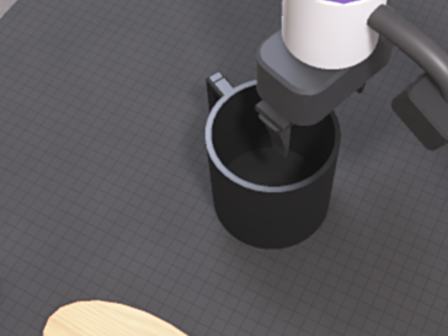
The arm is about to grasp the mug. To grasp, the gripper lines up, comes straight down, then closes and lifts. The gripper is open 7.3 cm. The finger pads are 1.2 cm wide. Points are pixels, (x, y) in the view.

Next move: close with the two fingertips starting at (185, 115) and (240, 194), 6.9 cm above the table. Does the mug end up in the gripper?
No.
